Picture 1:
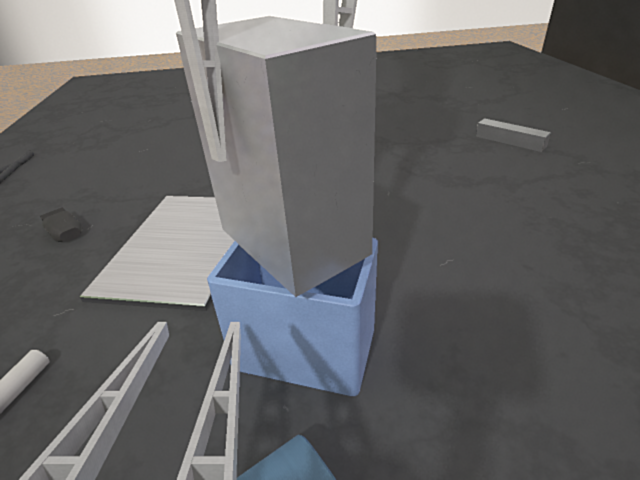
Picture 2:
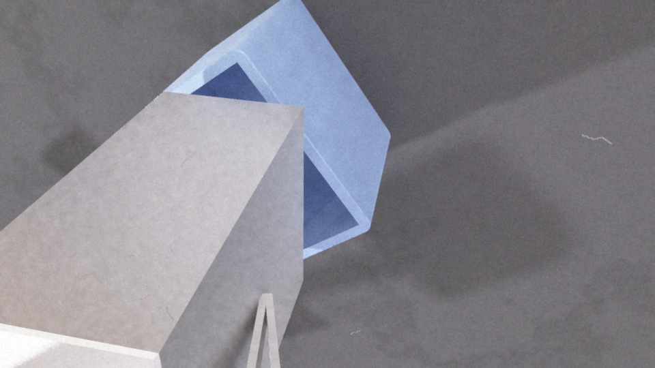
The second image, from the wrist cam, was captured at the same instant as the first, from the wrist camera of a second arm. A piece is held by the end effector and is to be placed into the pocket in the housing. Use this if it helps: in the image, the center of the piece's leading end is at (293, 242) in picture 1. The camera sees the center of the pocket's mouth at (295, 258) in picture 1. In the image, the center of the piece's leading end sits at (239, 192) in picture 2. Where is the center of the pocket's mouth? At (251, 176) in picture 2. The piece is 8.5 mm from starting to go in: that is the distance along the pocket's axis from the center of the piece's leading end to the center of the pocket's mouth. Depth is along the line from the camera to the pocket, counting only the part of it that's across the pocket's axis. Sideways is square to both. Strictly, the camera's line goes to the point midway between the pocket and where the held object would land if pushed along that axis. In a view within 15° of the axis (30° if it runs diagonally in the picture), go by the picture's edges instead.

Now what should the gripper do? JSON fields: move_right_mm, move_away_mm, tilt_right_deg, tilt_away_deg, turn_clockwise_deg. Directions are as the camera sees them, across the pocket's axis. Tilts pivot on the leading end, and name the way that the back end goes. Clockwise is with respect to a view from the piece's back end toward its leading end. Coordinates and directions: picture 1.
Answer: {"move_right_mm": 0.4, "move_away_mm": 0.2, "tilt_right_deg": 1, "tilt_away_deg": 0, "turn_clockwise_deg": -36}

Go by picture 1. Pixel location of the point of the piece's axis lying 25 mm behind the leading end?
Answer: (286, 188)

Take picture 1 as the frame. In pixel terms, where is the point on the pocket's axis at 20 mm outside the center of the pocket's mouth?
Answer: (291, 218)

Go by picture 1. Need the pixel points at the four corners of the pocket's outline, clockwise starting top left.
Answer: (251, 226), (370, 241), (352, 299), (214, 277)

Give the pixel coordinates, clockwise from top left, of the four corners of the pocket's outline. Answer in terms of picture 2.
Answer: (140, 127), (237, 62), (359, 224), (262, 268)

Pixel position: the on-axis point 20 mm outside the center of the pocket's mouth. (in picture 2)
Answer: (226, 217)

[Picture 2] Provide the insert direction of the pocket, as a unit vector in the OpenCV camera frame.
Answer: [0.19, -0.52, 0.83]

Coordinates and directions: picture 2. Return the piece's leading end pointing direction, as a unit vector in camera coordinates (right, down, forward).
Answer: [0.20, -0.52, 0.83]

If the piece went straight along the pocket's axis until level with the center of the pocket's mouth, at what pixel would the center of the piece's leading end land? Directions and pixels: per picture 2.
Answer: (249, 176)

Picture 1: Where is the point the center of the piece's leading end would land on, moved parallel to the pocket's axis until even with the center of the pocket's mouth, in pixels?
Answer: (295, 258)
